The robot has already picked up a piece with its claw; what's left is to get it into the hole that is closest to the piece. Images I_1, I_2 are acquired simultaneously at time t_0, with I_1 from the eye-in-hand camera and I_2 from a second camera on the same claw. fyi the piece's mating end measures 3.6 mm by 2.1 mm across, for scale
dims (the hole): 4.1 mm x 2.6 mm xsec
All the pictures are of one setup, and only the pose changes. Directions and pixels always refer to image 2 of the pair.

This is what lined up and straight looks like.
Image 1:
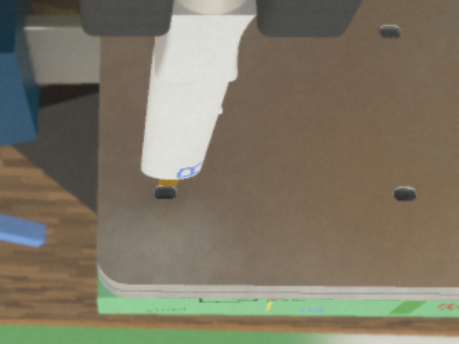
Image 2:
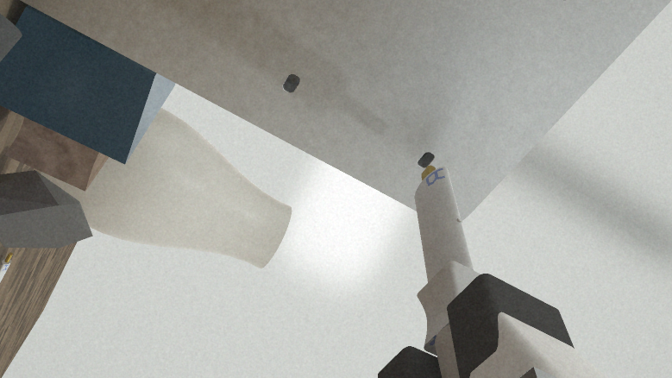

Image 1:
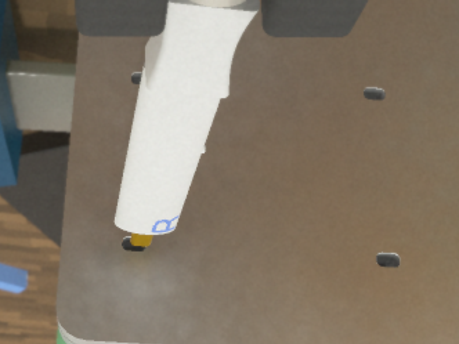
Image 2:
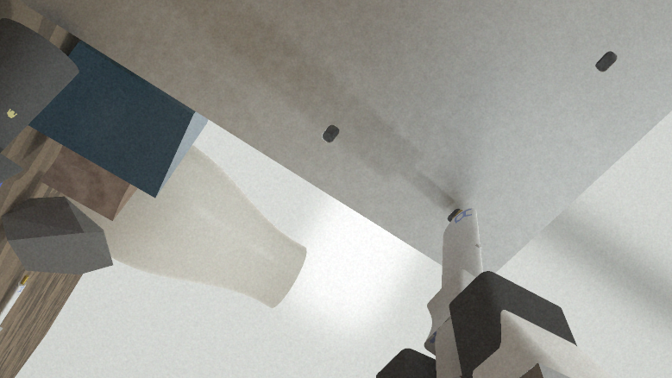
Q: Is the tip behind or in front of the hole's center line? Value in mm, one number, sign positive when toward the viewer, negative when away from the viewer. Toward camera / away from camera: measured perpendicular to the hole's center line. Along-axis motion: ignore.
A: 0.6
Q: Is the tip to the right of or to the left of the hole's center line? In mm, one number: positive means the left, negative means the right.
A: -0.8
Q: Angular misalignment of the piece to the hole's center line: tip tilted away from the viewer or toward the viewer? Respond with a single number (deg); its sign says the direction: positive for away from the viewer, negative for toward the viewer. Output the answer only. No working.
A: 10.4

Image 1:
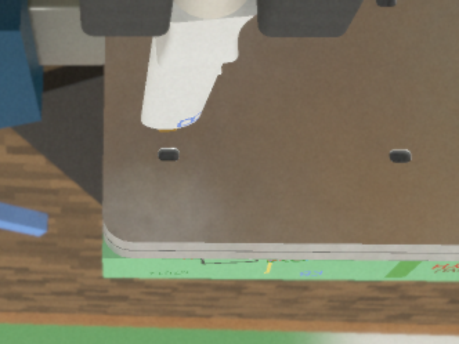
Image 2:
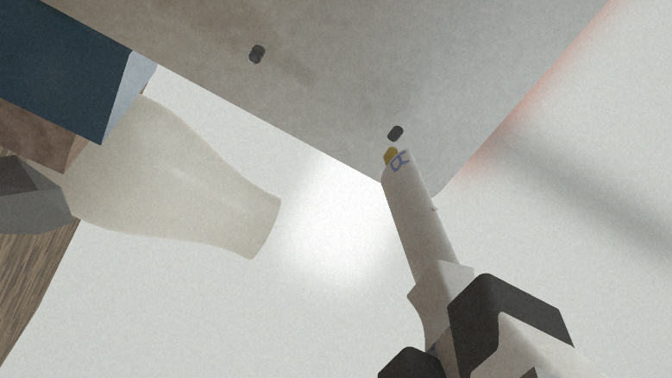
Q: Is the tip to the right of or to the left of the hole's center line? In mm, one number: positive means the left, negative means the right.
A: 1.6
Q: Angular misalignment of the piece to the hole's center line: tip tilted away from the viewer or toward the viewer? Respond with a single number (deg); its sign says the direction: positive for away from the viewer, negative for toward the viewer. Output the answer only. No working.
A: -8.1
